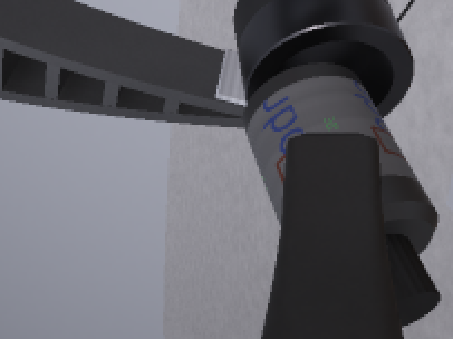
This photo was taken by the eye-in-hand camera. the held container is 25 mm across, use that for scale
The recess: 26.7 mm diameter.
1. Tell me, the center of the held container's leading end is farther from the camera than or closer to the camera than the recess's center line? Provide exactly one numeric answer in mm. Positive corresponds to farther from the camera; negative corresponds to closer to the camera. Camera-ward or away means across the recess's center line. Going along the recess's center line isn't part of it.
-2.6
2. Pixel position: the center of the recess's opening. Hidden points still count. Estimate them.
(331, 87)
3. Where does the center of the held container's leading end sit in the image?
(300, 101)
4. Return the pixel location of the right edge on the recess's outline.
(393, 70)
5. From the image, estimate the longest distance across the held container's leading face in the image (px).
104 px
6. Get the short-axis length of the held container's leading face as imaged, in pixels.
66 px
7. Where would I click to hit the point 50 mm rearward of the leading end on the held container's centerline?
(403, 311)
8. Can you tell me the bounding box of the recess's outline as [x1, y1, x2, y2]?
[268, 40, 393, 128]
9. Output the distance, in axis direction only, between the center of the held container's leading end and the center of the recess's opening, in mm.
4.1 mm
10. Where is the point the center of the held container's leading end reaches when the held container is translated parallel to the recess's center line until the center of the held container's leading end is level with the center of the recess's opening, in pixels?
(297, 87)
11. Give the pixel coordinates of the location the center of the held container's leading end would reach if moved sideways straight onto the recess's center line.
(336, 101)
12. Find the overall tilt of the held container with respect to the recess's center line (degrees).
8 deg
